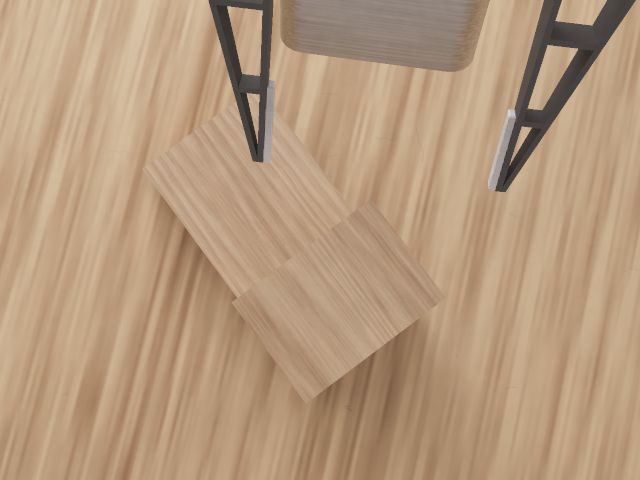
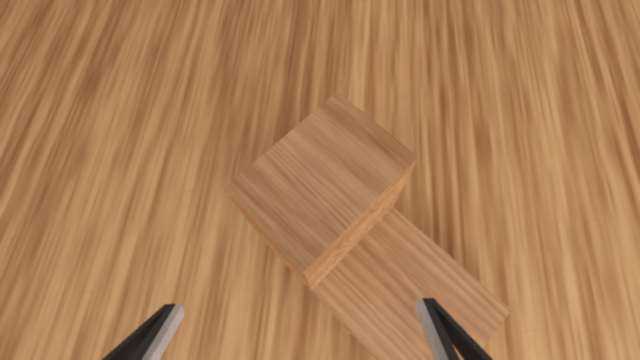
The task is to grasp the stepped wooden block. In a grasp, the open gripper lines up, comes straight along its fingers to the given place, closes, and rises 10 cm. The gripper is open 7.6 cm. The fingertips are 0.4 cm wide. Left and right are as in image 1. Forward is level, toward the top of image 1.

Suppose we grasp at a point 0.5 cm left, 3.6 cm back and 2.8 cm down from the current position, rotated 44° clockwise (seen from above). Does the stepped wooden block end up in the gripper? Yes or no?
Yes
